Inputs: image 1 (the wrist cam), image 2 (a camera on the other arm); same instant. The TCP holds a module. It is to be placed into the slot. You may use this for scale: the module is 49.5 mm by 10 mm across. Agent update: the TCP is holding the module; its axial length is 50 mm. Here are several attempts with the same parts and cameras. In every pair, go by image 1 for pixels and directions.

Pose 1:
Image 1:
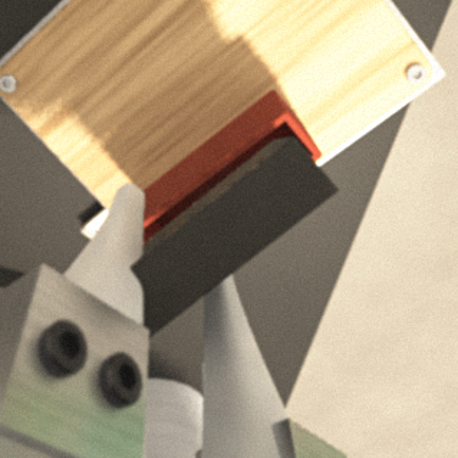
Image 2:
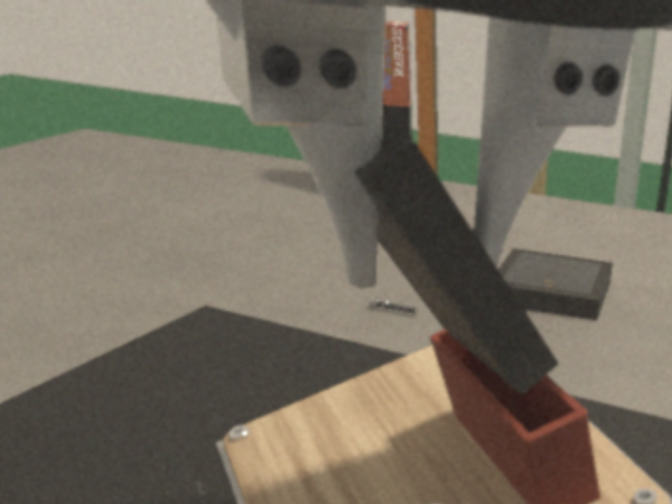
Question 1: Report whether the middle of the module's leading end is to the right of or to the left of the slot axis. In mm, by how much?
3.5 mm left
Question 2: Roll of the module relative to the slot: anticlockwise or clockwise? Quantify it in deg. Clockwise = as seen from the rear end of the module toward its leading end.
0 degrees
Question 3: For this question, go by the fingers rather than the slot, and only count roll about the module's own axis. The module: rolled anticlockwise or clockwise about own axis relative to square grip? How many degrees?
6 degrees clockwise
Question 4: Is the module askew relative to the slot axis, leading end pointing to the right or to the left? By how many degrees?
3 degrees right
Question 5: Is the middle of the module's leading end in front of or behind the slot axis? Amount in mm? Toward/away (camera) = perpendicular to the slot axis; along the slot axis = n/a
1.5 mm behind
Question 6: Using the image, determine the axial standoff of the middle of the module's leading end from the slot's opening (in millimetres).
9.4

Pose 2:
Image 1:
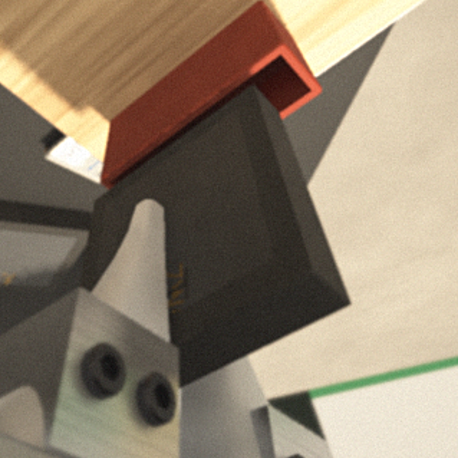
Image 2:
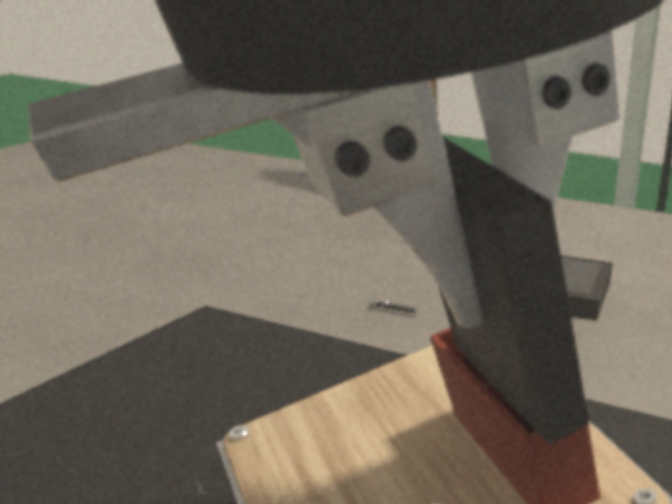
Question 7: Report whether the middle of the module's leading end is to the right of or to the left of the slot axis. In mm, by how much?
5.7 mm left
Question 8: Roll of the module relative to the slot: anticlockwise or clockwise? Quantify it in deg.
0 degrees
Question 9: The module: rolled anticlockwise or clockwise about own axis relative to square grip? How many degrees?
0 degrees
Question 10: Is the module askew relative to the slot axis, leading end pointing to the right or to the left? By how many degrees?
0 degrees
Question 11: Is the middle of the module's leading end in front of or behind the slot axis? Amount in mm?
4.9 mm behind
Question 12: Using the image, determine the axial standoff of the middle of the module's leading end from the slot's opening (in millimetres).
0.2
